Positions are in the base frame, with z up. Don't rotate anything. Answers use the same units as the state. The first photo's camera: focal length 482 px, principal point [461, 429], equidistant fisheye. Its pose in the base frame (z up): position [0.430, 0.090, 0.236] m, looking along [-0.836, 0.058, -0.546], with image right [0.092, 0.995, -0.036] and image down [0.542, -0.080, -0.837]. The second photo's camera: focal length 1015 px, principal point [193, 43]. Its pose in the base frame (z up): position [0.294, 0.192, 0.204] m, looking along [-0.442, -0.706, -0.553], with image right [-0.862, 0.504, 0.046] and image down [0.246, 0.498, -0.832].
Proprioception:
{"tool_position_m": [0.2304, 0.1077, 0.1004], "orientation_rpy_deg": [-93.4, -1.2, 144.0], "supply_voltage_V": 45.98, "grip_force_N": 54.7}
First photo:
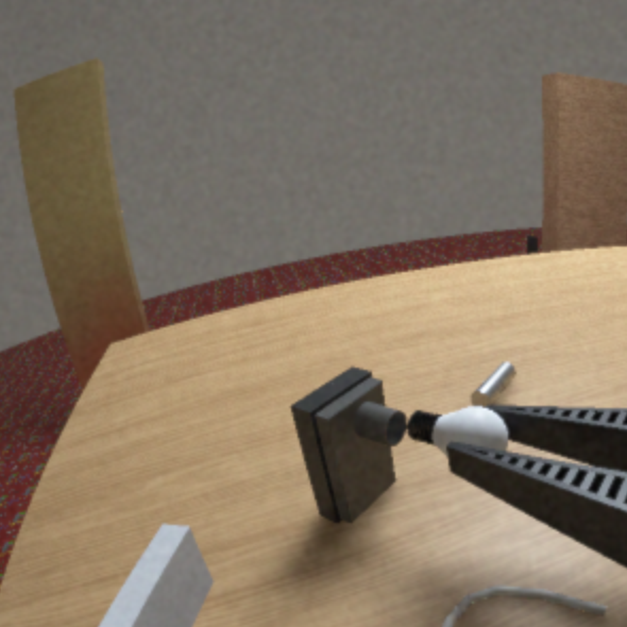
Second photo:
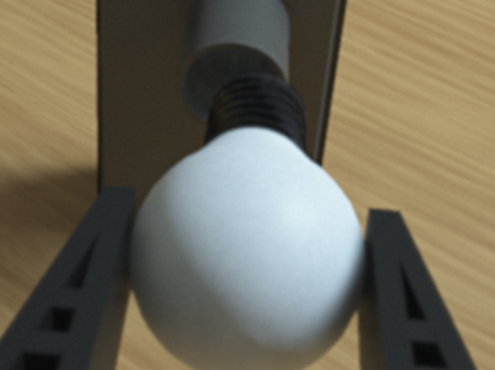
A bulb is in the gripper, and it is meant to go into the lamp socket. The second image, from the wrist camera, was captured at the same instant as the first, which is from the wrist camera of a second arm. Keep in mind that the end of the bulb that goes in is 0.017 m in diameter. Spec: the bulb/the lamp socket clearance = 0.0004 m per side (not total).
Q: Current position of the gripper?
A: [0.2304, 0.1077, 0.1004]
